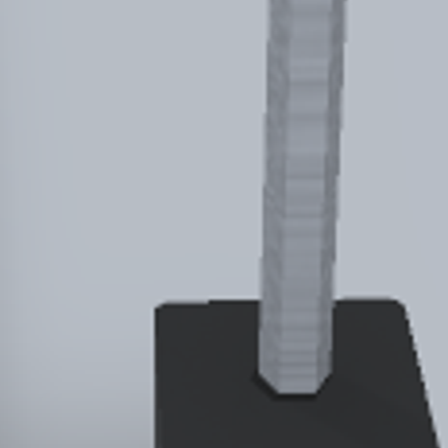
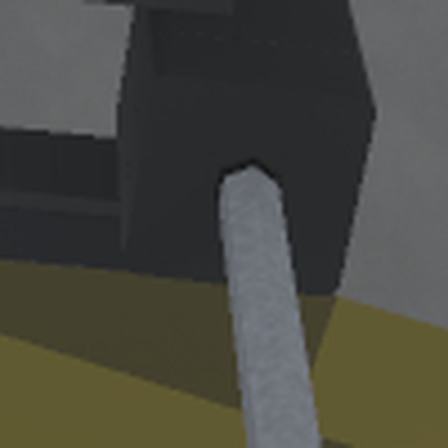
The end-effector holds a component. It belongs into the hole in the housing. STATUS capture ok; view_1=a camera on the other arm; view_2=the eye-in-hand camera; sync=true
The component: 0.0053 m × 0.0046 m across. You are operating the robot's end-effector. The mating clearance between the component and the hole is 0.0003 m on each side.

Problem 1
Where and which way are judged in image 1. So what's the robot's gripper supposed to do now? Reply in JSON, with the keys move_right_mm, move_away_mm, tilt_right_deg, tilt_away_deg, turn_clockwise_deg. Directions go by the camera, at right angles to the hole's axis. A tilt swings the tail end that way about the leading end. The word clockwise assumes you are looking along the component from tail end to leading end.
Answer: {"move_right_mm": -0.3, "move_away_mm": -0.1, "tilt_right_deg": 0, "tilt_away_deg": 0, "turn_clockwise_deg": 0}
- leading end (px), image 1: (294, 375)
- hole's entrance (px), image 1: (290, 377)
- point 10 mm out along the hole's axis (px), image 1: (293, 263)
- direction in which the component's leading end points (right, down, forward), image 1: [0.01, 0.92, 0.39]
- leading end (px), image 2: (248, 191)
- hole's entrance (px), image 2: (248, 187)
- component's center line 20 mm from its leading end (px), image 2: (268, 338)
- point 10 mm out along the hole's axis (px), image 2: (258, 256)
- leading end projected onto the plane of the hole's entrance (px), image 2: (247, 190)
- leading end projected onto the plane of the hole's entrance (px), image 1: (294, 377)
